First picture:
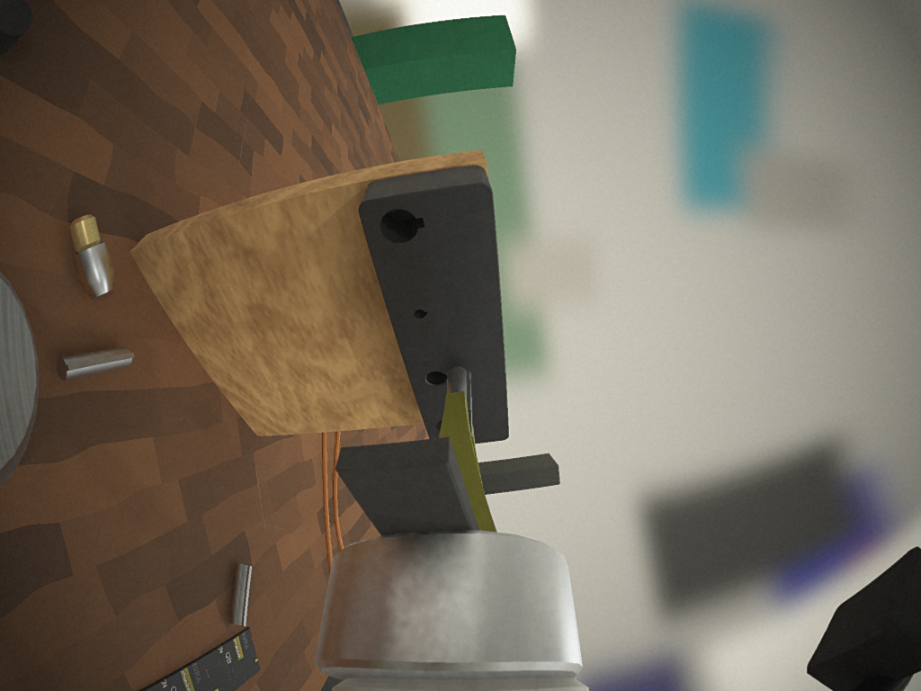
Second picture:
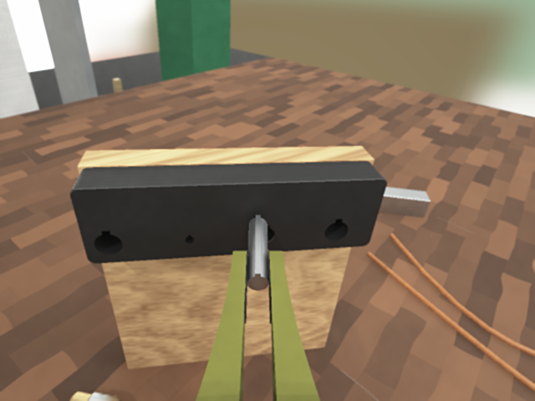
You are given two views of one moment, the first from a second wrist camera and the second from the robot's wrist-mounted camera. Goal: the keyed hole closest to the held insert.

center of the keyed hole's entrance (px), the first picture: [436, 378]
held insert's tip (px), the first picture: [457, 374]
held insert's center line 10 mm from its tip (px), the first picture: [457, 388]
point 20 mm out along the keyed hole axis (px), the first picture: [436, 412]
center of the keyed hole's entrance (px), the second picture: [265, 235]
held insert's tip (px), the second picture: [258, 224]
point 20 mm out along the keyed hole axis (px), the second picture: [272, 261]
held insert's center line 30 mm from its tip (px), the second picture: [258, 268]
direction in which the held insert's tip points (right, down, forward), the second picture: [0.00, -0.58, 0.82]
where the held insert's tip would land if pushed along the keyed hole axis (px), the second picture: [256, 220]
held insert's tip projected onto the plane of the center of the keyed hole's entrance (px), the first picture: [457, 368]
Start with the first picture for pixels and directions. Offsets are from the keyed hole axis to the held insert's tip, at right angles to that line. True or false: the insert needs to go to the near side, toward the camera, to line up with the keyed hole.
False
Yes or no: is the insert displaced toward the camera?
Yes
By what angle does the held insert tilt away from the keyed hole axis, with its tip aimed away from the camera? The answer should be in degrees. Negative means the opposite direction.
8.6
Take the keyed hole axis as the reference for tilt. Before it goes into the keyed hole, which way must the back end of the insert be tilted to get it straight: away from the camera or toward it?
The back end must be tilted 8.6° away from the camera.
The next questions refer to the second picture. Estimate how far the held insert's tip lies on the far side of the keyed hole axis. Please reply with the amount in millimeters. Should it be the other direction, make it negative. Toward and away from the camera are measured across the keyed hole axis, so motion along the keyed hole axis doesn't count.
-11.7
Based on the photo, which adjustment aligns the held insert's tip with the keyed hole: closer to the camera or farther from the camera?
farther
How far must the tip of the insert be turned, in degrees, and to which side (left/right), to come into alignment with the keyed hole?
9.1 degrees, left
